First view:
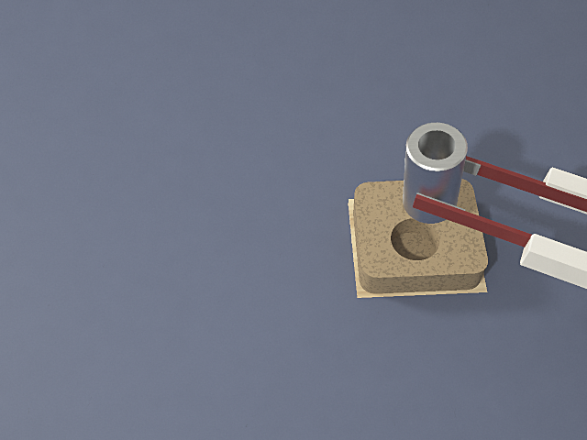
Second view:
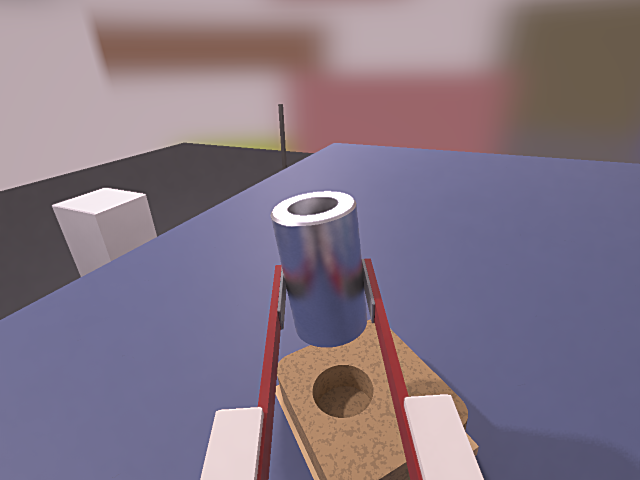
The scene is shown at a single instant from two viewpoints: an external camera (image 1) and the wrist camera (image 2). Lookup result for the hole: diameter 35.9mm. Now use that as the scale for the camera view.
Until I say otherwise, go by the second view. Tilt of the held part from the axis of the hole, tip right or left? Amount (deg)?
Right, 2 deg

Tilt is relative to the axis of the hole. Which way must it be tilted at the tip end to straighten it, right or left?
left

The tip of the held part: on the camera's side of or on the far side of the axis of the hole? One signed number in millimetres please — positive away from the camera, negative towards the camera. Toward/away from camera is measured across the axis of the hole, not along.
-3.8

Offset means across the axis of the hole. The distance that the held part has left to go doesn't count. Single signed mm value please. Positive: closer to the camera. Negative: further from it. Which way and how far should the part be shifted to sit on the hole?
-3.8

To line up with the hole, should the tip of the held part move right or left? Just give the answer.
Right

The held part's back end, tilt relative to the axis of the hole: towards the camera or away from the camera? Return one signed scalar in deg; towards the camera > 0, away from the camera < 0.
-3

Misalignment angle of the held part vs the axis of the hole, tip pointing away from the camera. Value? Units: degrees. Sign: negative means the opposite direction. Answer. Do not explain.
-3

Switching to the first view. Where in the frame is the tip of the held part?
[429, 200]

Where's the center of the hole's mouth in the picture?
[415, 239]

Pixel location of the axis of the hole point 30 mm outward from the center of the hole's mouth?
[420, 217]

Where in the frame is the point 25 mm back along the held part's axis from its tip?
[432, 179]

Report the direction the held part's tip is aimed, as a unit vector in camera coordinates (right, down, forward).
[0.10, 0.51, 0.85]

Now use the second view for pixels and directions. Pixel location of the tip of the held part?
[330, 321]

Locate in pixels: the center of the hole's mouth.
[342, 389]

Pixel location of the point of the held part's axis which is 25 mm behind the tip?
[324, 278]

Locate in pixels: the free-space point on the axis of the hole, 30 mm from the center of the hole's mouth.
[339, 353]

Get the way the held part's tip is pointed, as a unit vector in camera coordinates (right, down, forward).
[0.14, 0.88, 0.45]

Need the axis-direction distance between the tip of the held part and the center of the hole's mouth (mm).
57.4 mm

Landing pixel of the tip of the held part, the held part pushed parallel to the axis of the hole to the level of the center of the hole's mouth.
[339, 395]

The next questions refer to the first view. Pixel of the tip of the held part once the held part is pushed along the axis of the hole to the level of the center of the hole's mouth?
[419, 243]
